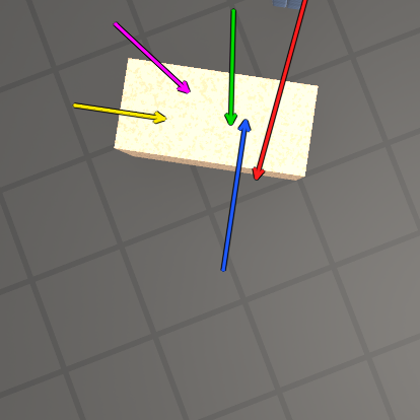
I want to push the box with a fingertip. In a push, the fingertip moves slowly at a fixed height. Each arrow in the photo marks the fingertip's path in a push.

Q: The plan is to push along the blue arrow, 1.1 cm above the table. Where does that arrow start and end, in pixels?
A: From (223, 269) to (245, 121)

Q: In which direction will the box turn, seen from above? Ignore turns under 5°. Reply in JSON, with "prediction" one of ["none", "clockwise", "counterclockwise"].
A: {"prediction": "counterclockwise"}
